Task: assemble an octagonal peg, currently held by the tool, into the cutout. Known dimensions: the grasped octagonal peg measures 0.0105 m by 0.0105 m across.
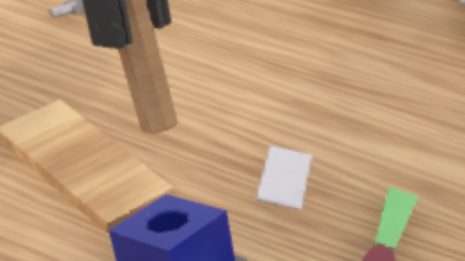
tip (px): [160, 127]
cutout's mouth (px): [167, 220]
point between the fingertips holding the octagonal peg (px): [132, 34]
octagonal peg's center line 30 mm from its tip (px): [131, 24]
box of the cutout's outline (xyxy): [146, 210, 187, 231]

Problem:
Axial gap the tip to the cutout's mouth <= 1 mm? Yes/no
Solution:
no
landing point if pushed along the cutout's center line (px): [177, 213]
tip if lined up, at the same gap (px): [148, 133]
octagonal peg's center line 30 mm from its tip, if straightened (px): [139, 24]

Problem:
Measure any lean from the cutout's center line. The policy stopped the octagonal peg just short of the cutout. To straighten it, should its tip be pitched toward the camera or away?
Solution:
Its tip should be pitched away from the camera.

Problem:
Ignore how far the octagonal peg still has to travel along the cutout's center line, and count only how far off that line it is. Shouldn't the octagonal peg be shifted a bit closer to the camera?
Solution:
Yes
